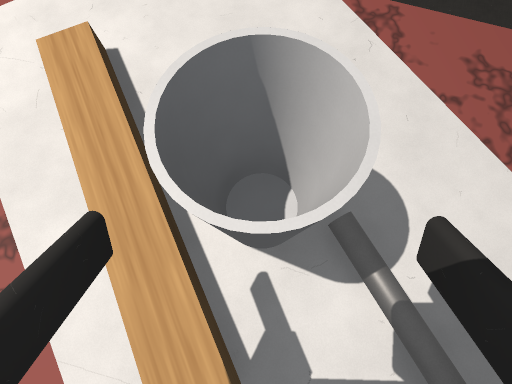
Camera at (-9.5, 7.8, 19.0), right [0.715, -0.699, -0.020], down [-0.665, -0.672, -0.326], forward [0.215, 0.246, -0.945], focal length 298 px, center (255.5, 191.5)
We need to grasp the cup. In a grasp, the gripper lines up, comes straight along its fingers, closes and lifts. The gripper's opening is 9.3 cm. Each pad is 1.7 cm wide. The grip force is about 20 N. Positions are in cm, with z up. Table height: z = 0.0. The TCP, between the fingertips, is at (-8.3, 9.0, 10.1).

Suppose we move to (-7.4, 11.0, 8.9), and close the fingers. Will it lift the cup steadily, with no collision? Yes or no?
Yes

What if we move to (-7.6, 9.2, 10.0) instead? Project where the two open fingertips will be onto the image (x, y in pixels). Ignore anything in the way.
(126, 214) and (428, 219)

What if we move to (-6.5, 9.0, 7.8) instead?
(175, 213) and (418, 217)

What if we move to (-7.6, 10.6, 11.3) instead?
(74, 167) and (407, 171)

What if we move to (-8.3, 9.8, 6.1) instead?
(142, 238) and (357, 242)

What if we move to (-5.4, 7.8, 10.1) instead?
(206, 195) and (508, 199)

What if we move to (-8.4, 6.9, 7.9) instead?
(172, 288) and (438, 293)

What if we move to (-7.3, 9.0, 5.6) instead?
(175, 237) and (384, 241)

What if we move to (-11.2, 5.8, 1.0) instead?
(180, 343) and (353, 347)
